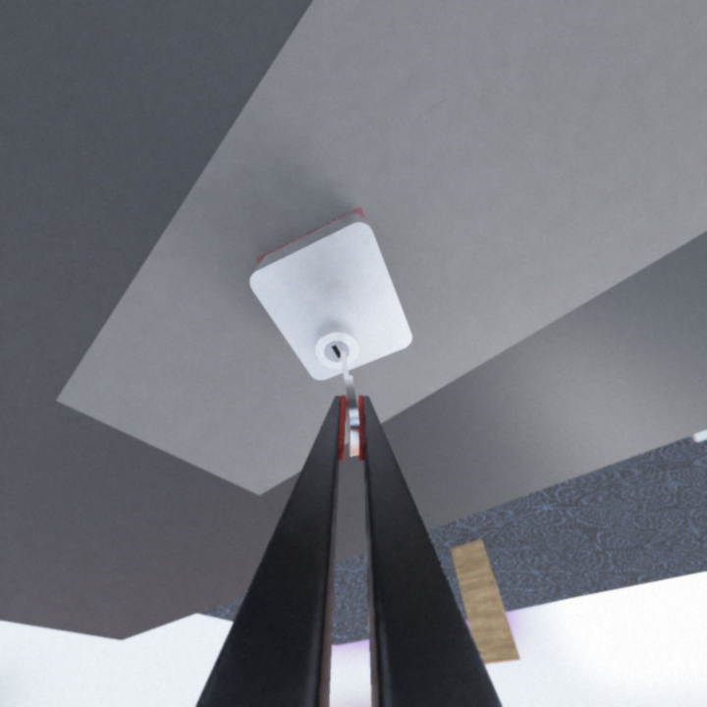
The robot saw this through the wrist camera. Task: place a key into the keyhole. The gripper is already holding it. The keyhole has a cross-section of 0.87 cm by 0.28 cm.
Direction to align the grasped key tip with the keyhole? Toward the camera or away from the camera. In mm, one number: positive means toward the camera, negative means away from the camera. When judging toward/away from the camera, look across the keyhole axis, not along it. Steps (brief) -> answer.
Leading end at (342, 353), keyhole at (336, 351)
Gap along the axis ≈ 6.0 mm
Pushed straight in, it lands at (342, 347)
Its miss has a component of 4.0 px toward the camera
Scale that way ≈ 1.53 px/mm
Offset = 4.0 / 1.53 = 2.6 mm
Final answer: -2.6

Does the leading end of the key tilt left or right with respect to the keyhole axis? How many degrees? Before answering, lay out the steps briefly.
Leading end at (342, 353)
50 mm back along its center line: (353, 435)
If it were straight, that would be at (347, 425)
The difference has a component of 5.4 px right
At about 2.56 px/mm, that's 5.4 / 2.56 = 2.1 mm
Its back end leans asin(2.1 / 50) = 2° that way, so its leading end points left
Final answer: 2° left

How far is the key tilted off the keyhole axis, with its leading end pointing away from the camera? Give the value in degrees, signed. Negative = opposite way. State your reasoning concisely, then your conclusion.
If it were straight, the key would be seen about 34° from end-on
It's seen about 41° from end-on
Its back end leans 41 - 34 = 7° away from the camera, so its leading end points toward the camera
Final answer: -7

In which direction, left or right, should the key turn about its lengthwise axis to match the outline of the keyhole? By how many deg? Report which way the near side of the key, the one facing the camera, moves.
24° left
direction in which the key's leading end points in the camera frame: [-0.12, -0.65, 0.75]
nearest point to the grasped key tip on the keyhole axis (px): (337, 357)
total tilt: 8°
